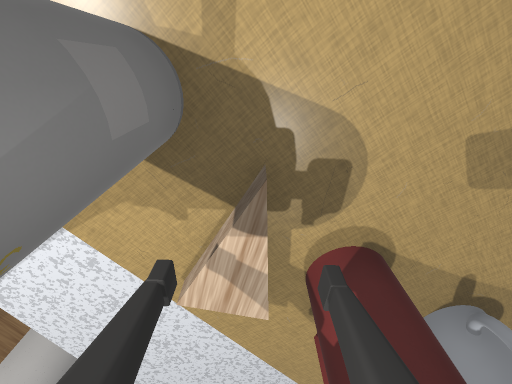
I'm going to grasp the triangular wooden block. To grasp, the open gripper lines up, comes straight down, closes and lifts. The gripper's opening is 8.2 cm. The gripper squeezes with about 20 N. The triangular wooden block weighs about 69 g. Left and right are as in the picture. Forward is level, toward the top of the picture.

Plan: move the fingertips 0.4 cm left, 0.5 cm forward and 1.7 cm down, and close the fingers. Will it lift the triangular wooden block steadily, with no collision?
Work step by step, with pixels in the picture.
Open fingertips: (176, 244) and (307, 249)
Their height above the table: 3.2 cm
Way in: clear.
Between the pads: nothing. They close 0.8 cm short of it.
Answer: No

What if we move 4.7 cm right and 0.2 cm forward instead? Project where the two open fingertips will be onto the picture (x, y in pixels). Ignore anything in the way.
(259, 269) and (403, 274)

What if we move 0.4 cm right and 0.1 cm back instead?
(183, 274) and (327, 278)
